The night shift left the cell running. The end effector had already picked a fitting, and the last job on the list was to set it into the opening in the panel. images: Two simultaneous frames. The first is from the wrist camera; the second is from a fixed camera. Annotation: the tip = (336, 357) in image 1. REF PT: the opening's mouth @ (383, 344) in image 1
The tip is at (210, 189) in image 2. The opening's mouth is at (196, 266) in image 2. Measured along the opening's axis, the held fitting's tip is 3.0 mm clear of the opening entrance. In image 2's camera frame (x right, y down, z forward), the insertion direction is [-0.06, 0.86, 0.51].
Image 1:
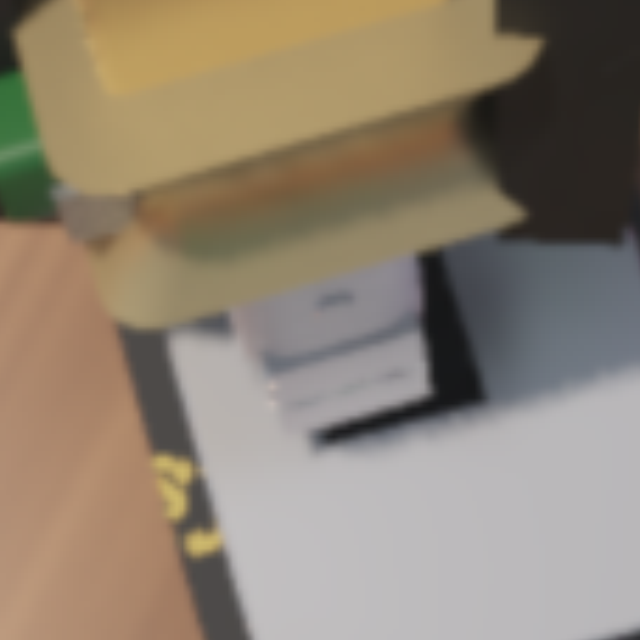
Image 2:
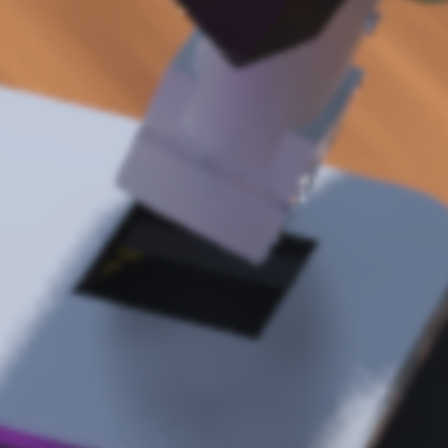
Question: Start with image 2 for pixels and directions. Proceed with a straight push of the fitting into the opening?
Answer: No. Tilt the fitting's top 18° left, pivoting on its tip. Shift the fitting 3.7 mm towards the camera. Then guide it straight in.

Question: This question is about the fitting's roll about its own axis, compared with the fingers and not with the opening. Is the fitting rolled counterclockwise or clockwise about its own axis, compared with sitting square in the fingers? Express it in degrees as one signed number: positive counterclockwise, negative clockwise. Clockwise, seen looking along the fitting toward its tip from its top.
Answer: 22
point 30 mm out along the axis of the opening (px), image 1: (422, 225)
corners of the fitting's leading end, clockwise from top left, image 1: (250, 319), (383, 280), (424, 395), (288, 437)
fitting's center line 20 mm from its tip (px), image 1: (304, 198)
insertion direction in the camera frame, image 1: [-0.11, 0.25, 0.96]
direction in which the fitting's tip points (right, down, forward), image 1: [0.04, 0.50, 0.87]
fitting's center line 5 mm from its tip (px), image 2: (241, 124)
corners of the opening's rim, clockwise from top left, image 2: (140, 198), (315, 241), (255, 338), (75, 292)
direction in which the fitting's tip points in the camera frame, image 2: [-0.36, 0.78, 0.51]
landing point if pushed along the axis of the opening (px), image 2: (207, 233)
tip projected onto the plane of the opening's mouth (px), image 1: (334, 366)

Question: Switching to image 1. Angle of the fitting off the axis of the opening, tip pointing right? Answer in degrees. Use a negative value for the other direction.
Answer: 8

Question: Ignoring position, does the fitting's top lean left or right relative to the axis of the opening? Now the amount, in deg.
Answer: 8° left
